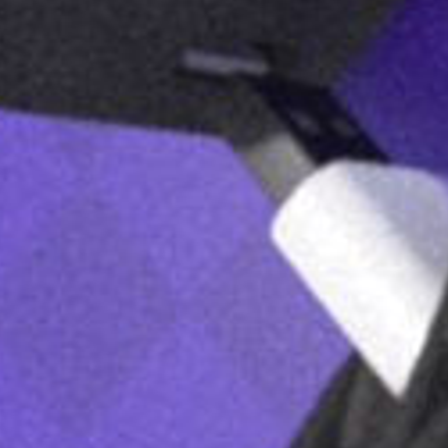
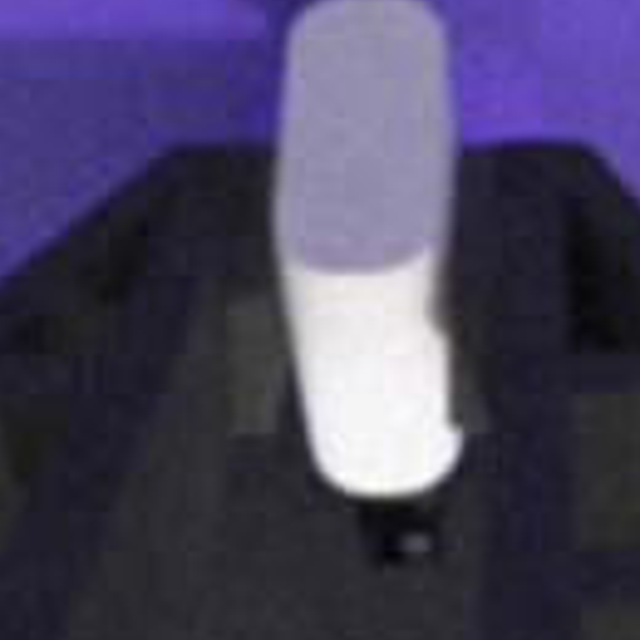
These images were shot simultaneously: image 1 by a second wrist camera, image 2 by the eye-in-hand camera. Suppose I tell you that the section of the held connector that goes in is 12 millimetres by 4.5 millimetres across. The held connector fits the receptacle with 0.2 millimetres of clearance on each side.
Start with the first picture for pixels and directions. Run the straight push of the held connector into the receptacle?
Yes. It's lined up and straight, so slide it straight in.

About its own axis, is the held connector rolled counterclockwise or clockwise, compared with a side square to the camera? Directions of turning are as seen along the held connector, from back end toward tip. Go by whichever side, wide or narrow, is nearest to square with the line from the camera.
Counterclockwise
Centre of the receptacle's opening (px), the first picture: (239,64)
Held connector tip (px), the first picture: (265,96)
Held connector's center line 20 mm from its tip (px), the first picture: (415,278)
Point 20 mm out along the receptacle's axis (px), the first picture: (385,241)
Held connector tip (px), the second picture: (401,443)
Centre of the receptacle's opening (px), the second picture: (403,469)
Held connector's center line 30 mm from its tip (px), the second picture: (370,194)
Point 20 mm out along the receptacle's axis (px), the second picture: (385,322)
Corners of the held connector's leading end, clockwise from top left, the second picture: (369,353), (440,352), (436,539), (360,540)
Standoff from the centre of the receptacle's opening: 3.8 mm
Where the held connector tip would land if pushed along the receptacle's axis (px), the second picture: (404,469)
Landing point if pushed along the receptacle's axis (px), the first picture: (238,64)
